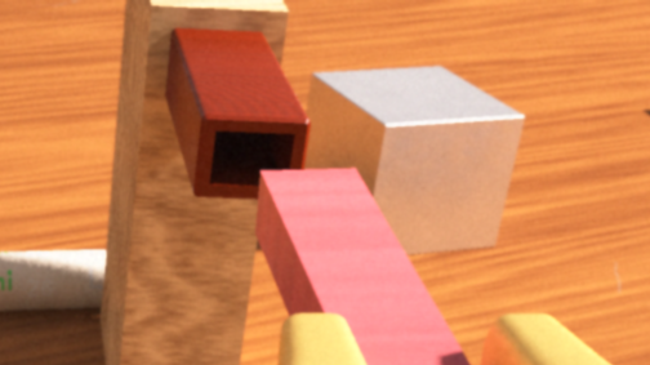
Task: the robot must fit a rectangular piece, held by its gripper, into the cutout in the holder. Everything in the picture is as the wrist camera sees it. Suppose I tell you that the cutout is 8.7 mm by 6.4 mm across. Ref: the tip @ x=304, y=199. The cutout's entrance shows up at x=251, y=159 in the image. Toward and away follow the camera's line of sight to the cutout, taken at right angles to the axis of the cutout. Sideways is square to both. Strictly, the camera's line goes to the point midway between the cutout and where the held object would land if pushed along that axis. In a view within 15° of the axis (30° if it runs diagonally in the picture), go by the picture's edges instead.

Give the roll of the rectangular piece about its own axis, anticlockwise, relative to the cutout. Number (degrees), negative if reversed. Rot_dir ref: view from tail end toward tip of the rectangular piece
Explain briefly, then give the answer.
Across its tip, its midline runs from x=257, y=201 to x=350, y=198
Matched to the cutout, that would run from x=257, y=198 to x=350, y=200
So it's rolled about 3° anticlockwise
Answer: 3
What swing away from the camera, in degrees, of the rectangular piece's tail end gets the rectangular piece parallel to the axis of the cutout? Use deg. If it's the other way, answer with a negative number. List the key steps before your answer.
Tip at x=304, y=199
20 mm back along its center line: x=362, y=318
If it were straight, that would be at x=352, y=304
The difference has a component of 16.6 px further from the camera
At about 11.17 px/mm, that's 16.6 / 11.17 = 1.5 mm
Its tail end leans asin(1.5 / 20) = 4° that way, so its tip points nearer to the camera
Answer: -4
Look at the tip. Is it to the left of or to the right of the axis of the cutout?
right
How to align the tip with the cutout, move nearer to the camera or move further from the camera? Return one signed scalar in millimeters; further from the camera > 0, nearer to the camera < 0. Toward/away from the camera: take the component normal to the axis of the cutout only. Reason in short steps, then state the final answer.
Tip at x=304, y=199, cutout at x=251, y=159
Gap along the axis ≈ 27.5 mm
Pushed straight in, it lands at x=256, y=96
Its miss has a component of 56.3 px nearer to the camera
Scale that way ≈ 8.57 px/mm
Offset = 56.3 / 8.57 = 6.6 mm
Answer: 6.6
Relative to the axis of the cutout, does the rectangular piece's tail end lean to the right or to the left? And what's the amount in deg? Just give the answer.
1° right
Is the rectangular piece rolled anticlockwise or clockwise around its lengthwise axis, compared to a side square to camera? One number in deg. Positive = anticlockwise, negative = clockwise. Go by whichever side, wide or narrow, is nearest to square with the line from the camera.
-29
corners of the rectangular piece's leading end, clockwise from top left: x=260, y=169, x=354, y=167, x=346, y=228, x=254, y=231
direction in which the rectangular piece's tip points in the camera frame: [-0.08, -0.54, 0.84]
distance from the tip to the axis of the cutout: 7.3 mm
